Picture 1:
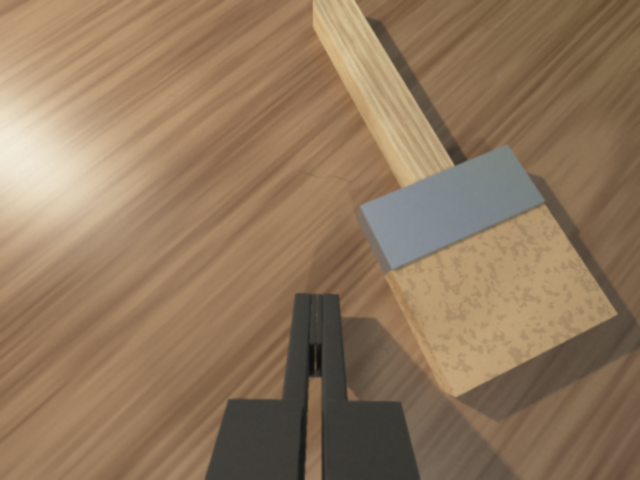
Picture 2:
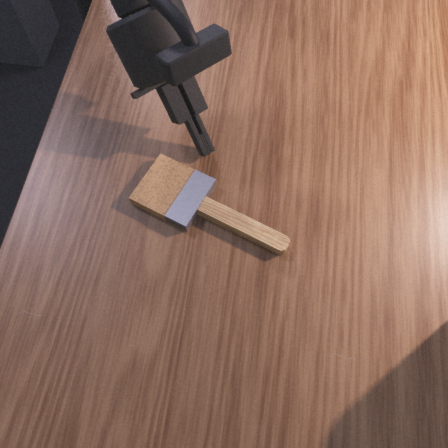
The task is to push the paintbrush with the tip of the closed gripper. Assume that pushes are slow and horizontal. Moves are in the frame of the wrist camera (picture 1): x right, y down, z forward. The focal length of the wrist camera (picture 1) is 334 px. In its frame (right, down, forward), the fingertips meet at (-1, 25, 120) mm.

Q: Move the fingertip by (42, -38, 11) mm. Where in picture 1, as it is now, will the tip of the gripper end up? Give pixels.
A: (423, 207)

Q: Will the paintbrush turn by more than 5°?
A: No
